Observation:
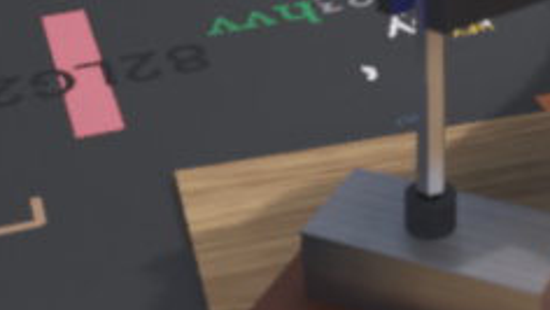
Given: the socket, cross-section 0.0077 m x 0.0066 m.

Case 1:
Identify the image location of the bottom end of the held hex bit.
[430, 187]

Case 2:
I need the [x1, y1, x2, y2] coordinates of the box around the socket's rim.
[416, 183, 444, 200]

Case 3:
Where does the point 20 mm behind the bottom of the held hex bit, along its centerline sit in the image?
[430, 116]

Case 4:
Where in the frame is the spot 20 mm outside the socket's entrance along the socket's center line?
[430, 121]

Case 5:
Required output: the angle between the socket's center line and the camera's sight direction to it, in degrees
55

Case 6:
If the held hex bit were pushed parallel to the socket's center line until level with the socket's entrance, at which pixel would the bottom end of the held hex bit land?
[430, 195]

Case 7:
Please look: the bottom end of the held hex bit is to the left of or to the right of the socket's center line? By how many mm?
0 mm

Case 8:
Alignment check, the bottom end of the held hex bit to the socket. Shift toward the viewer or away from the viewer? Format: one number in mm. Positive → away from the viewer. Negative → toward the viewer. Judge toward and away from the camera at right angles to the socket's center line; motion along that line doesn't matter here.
+2

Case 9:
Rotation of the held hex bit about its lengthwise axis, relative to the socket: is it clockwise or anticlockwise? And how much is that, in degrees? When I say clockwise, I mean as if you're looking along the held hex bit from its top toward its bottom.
Hard to tell from this view: probably between 37 degrees clockwise and 5 degrees clockwise. A closer look or another angle would help.

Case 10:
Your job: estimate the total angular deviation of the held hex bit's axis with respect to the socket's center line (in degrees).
0
